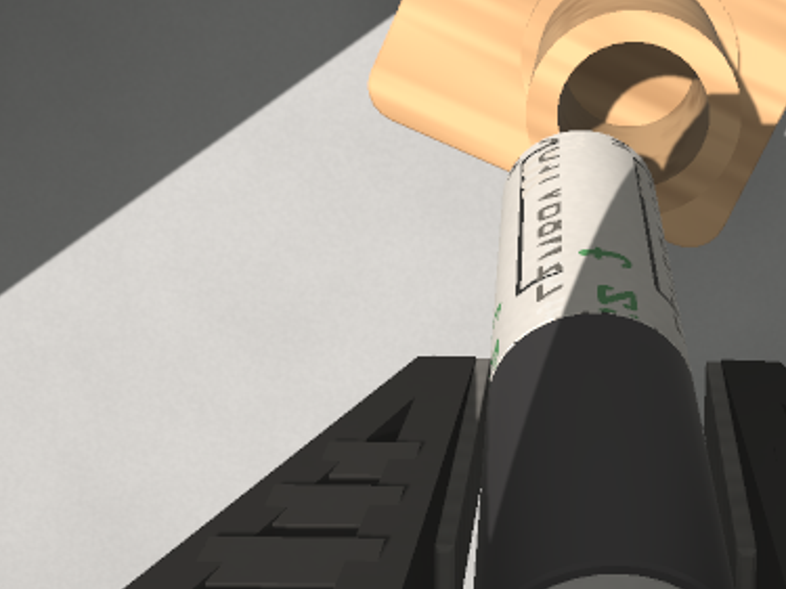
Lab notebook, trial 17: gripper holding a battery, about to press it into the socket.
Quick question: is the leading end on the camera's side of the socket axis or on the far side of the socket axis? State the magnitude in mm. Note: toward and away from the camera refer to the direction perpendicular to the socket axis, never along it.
6.1 mm to the far side
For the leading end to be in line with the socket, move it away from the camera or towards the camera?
Towards
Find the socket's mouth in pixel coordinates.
x=633, y=115
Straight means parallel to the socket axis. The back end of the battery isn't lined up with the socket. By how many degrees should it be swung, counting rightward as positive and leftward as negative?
-3°
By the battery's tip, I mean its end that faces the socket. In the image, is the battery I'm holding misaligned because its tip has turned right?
No
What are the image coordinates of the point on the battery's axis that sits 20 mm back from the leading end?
x=587, y=325
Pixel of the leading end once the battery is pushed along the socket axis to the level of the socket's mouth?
x=580, y=174
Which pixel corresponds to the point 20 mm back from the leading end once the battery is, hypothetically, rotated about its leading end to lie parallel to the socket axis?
x=572, y=299
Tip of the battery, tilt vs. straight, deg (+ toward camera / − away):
6°
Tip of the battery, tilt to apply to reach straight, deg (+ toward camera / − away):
-6°
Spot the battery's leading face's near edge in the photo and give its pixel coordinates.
x=579, y=128
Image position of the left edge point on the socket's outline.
x=557, y=115
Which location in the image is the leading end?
x=579, y=198
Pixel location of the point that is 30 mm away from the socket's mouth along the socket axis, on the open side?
x=643, y=246
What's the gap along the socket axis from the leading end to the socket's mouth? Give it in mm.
6.1 mm
